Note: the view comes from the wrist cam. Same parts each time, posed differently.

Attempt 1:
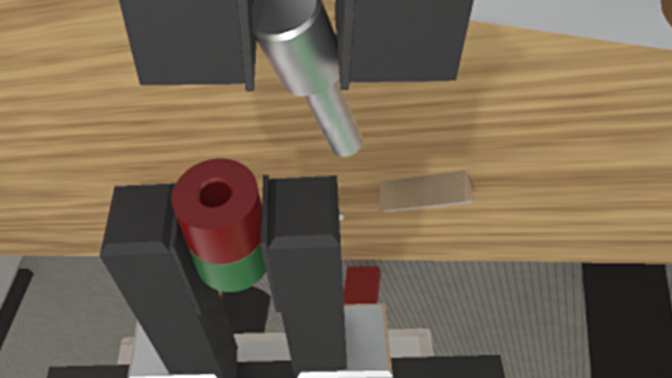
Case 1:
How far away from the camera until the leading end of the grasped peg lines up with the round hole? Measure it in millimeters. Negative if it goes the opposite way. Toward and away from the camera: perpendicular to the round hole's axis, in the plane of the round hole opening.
3.3
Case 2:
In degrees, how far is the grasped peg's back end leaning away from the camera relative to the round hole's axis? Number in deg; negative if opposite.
-6
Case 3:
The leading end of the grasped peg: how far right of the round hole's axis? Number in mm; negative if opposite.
24.1
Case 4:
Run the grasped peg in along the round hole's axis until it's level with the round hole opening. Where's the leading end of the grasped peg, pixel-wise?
(347, 185)
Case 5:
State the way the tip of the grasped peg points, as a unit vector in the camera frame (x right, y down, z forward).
[0.31, 0.51, 0.80]
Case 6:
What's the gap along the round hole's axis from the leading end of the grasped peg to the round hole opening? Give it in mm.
12.5 mm

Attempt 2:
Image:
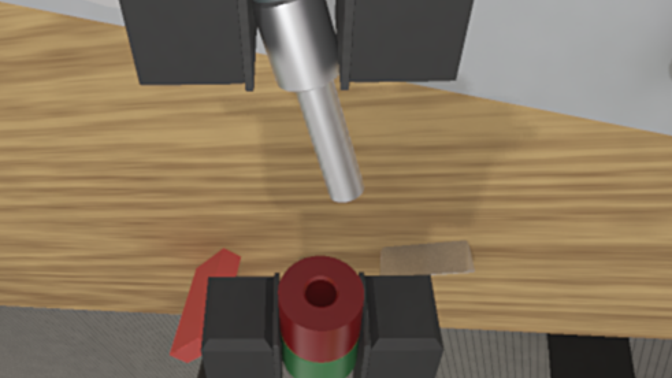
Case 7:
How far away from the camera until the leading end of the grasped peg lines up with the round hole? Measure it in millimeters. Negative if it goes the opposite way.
-0.9
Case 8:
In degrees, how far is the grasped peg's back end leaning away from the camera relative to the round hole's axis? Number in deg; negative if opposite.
12
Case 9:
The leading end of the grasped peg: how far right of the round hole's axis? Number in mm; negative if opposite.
3.5
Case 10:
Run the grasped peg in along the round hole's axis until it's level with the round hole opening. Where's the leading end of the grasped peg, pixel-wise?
(339, 288)
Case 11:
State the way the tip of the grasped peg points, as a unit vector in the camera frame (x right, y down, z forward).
[0.29, 0.82, 0.50]
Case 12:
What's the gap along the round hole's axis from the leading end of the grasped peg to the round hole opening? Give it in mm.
28.8 mm
